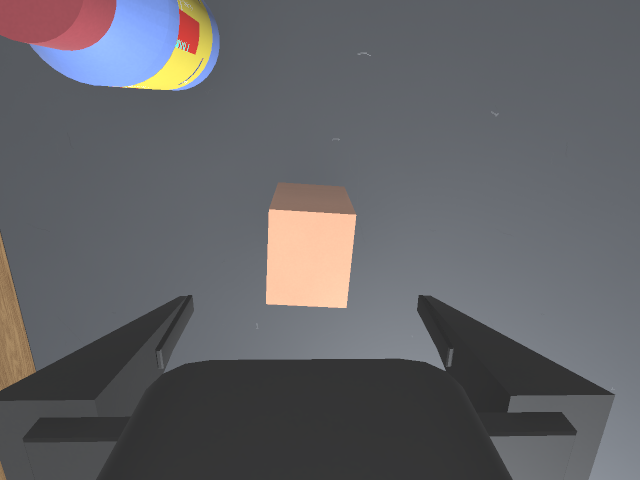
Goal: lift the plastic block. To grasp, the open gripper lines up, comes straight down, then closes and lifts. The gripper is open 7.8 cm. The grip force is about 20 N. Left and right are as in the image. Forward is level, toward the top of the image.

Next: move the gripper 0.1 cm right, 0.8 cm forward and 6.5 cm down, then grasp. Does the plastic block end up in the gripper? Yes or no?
Yes
